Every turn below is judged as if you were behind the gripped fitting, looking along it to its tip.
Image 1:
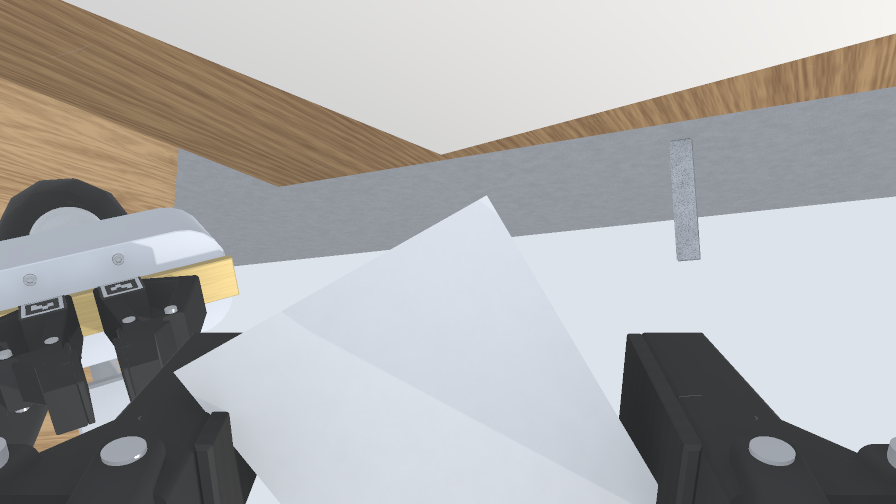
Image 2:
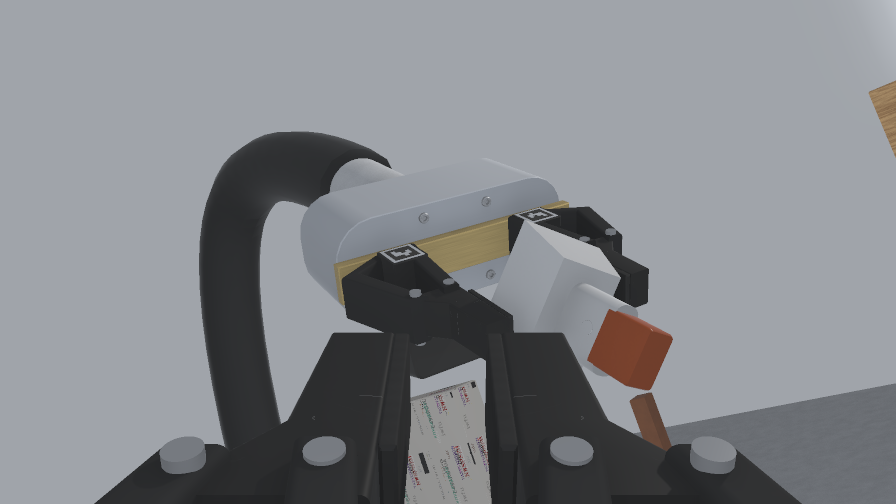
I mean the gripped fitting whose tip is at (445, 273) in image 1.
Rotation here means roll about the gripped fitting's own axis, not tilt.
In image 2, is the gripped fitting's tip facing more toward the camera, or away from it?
toward
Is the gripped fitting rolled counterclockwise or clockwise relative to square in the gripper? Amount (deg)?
counterclockwise, 31°
